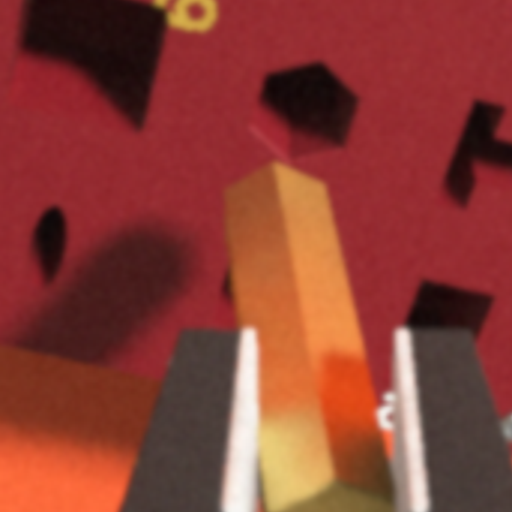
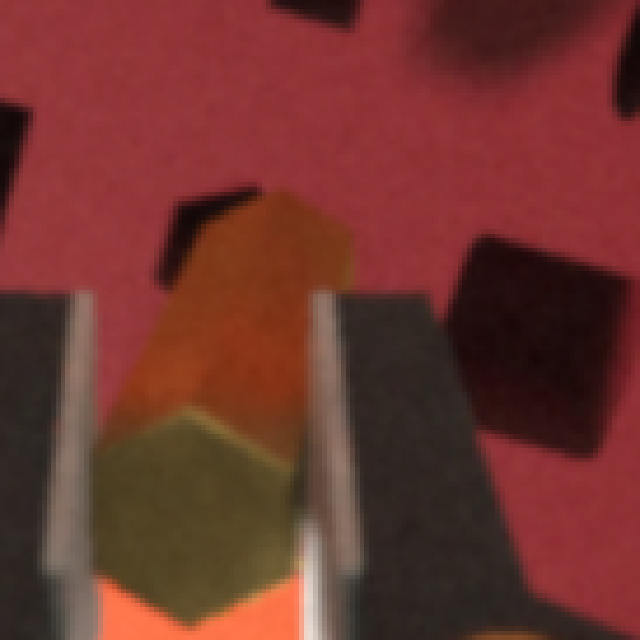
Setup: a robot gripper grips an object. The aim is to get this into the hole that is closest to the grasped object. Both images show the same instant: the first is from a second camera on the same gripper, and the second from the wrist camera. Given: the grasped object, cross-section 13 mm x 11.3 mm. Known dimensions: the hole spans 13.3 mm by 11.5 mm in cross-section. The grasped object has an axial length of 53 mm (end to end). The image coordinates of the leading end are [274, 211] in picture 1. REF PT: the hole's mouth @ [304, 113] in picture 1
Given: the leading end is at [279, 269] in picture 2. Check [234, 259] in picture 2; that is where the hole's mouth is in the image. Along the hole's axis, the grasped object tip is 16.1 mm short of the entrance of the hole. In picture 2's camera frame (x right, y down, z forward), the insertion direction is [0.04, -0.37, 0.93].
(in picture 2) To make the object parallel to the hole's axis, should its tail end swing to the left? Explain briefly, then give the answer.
Leading end at [279, 269]
50 mm back along its center line: [195, 505]
If it were straight, that would be at [276, 532]
The difference has a component of 82.5 px to the left
At about 18.27 px/mm, that's 82.5 / 18.27 = 4.5 mm
Its tail end leans asin(4.5 / 50) = 5° that way, so its leading end points to the right
=> no

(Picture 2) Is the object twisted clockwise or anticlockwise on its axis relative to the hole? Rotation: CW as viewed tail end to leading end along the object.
anticlockwise

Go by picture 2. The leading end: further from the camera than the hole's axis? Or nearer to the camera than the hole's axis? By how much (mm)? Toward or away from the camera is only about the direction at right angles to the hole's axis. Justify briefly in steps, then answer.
Picture 2: leading end at [279, 269], hole at [234, 259]
Picture 1: leading end at [274, 211], hole at [304, 113]
Let g be the gap along the axis, d the offset away from picture 2's camera, and s the offset to the right in picture 2
s ≈ 3.6 mm
In picture 2 it looks 0.5 mm out along the axis: 0.28 g + 0.96 d - 0.03 s = 0.5
In picture 1 it looks 10.6 mm out along the axis: 0.44 g - 0.9 d - 0.06 s = 10.6
Solving: g = 16.2 mm, d = -4.1 mm
=> nearer, 4.1 mm

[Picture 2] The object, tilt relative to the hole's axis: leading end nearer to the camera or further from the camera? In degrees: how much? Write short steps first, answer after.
If it were straight, the object would be seen about 17° from end-on
It's seen about 16° from end-on
Its tail end leans 17 - 16 = 1° nearer to the camera, so its leading end points further from the camera
=> further, 1°
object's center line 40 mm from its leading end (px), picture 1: [316, 440]
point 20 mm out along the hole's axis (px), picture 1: [308, 196]
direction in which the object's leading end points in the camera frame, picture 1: [-0.12, -0.65, 0.75]
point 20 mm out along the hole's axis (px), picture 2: [228, 335]
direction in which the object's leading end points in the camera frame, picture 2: [0.13, -0.34, 0.93]
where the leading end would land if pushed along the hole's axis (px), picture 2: [280, 212]
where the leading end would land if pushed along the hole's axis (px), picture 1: [273, 144]

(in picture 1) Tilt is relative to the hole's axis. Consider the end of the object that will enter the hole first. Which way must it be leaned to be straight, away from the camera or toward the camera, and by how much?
Away from the camera, 2°

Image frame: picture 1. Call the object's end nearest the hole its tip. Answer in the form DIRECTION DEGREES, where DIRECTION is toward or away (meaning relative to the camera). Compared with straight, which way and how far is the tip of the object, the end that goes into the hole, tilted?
toward 2
